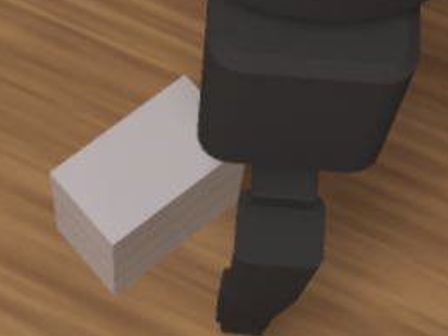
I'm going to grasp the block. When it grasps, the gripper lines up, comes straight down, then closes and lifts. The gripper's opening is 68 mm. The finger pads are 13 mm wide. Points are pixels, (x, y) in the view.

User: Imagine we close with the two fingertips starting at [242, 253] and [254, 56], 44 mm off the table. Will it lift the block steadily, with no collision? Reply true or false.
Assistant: false
